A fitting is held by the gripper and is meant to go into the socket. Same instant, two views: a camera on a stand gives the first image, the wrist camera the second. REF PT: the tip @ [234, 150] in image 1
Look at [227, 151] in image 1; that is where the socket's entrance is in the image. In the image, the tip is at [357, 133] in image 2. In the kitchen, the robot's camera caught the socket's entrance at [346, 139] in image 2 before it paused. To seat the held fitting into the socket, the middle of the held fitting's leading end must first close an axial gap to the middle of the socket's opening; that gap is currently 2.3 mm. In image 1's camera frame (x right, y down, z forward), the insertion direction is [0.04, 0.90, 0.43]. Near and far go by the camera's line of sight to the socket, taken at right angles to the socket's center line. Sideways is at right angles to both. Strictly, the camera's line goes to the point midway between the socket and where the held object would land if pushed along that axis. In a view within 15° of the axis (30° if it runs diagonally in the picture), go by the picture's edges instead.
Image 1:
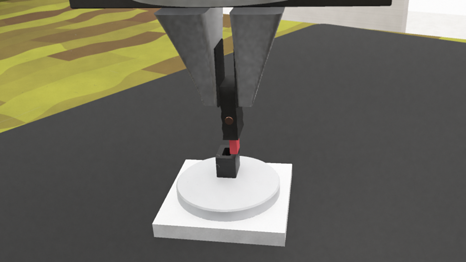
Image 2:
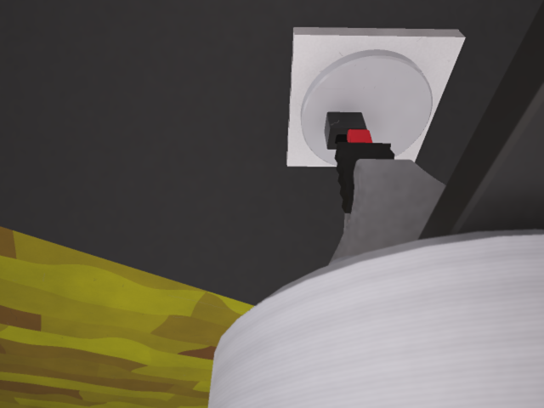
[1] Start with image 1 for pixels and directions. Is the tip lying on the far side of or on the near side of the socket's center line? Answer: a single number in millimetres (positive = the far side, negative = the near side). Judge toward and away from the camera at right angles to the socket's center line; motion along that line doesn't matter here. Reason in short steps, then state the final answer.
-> Image 1: tip at [234, 150], socket at [227, 151]
Image 2: tip at [357, 133], socket at [346, 139]
Let g be the gap along the axis, d the offset away from image 1's camera, and s the offset to the right in image 1
s ≈ 3.5 mm
In image 1 it looks 0.2 mm out along the axis: 0.88 g + 0.47 d = 0.2
In image 2 it looks 4.2 mm across the axis (right is positive): -0.99 d + 0.16 s = 4.2
Solving: g = 2.2 mm, d = -3.7 mm
Answer: -3.7
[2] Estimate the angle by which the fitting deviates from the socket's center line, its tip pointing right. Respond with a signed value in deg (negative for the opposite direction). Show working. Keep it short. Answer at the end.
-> Tip at [234, 150]
30 mm back along its center line: [230, 90]
If it were straight, that would be at [232, 91]
The difference has a component of 1.1 px left
At about 2.25 px/mm, that's 1.1 / 2.25 = 0.5 mm
Its rear end leans asin(0.5 / 30) = 1° that way, so its tip points right
Answer: +1
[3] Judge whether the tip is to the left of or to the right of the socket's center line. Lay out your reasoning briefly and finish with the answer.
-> Tip at [234, 150], socket at [227, 151]
Gap along the axis ≈ 2.3 mm
Pushed straight in, it lands at [235, 154]
Its miss has a component of 7.4 px right
Scale that way ≈ 2.09 px/mm
Offset = 7.4 / 2.09 = 3.5 mm
Answer: Right
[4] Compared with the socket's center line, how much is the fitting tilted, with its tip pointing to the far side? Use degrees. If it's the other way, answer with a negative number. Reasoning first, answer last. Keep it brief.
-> If it were straight, the fitting would be seen about 62° from end-on
It's seen about 63° from end-on
Its rear end leans 63 - 62 = 1° to the far side, so its tip points to the near side
Answer: -1
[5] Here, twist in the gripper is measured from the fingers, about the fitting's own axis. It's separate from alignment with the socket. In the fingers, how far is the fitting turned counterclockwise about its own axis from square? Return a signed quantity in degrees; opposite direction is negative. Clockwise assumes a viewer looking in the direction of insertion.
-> 0
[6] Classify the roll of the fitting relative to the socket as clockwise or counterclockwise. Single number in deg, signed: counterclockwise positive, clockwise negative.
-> 0
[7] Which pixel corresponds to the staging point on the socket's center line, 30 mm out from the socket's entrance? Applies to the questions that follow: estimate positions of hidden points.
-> [224, 93]
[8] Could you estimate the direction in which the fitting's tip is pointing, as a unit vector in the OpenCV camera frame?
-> [0.06, 0.91, 0.41]
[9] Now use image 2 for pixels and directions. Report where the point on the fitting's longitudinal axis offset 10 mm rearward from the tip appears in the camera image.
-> [362, 151]
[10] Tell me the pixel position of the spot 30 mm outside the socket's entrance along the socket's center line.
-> [360, 198]
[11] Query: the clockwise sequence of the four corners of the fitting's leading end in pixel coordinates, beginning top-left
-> [348, 129], [369, 129], [367, 137], [346, 137]
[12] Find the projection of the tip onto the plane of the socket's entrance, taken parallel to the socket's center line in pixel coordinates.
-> [356, 129]
